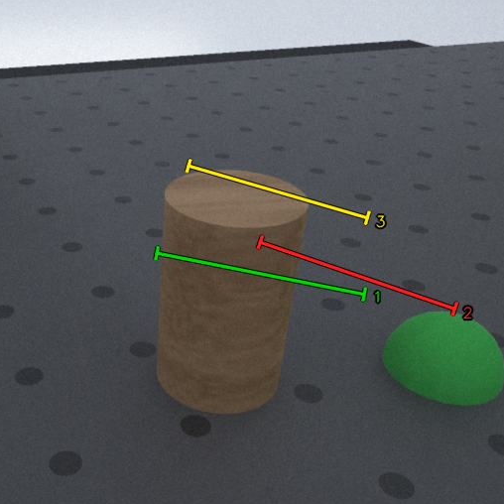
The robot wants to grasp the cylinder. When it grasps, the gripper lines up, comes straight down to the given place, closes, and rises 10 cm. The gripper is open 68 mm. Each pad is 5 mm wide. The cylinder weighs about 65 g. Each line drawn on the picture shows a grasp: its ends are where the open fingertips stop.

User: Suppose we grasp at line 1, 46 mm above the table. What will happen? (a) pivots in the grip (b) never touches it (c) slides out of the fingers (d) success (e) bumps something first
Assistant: d
